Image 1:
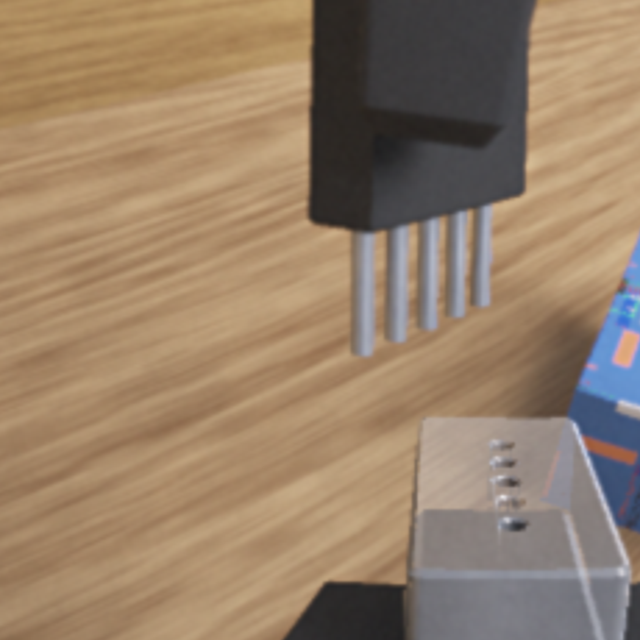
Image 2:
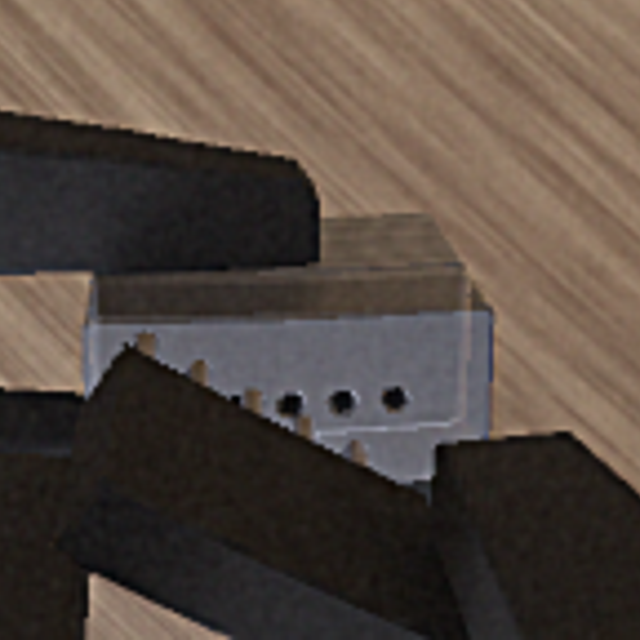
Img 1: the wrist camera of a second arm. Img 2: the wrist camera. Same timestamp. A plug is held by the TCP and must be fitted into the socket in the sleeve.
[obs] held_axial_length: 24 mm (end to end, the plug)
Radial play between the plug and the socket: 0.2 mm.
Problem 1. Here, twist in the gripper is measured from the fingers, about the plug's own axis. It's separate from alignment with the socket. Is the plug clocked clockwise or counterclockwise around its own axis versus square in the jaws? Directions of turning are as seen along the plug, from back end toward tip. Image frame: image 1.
Clockwise

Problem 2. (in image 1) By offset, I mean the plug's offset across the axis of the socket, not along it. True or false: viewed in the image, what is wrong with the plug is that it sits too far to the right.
False

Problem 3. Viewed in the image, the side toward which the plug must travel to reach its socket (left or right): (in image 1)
Right

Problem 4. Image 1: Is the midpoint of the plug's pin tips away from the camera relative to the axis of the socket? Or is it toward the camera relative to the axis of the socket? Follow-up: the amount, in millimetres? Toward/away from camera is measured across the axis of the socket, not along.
Toward, 4 mm

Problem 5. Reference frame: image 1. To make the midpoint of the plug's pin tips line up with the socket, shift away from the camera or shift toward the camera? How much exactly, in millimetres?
Away, 4 mm

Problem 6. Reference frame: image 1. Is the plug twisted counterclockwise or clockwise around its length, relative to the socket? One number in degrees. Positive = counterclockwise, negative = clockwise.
-31

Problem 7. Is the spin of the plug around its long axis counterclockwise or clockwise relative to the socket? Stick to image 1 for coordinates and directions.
Clockwise

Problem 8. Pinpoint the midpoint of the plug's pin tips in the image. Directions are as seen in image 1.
(426, 326)

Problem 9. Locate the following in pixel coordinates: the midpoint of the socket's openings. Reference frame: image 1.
(506, 480)

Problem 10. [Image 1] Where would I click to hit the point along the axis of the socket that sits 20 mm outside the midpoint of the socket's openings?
(518, 208)

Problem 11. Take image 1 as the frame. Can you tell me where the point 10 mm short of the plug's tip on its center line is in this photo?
(429, 175)

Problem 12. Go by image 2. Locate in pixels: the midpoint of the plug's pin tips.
(251, 398)

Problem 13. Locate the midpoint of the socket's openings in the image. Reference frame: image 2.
(290, 405)

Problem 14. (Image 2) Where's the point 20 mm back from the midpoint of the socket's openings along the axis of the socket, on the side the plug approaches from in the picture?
(319, 543)

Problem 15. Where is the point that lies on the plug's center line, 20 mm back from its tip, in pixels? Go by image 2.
(263, 562)

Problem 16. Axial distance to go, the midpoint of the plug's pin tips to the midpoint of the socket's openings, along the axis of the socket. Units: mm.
12 mm

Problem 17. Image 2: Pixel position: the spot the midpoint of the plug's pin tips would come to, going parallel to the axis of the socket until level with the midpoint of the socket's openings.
(240, 326)

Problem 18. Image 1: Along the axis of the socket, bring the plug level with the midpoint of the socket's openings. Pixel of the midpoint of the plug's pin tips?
(421, 498)

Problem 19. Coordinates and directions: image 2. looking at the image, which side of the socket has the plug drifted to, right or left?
left

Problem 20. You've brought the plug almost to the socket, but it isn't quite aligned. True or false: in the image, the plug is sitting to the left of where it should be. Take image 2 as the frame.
True

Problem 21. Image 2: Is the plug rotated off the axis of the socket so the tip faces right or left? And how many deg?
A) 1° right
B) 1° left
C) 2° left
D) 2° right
D

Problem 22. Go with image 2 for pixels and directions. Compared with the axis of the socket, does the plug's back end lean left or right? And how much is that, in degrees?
Left, 2°
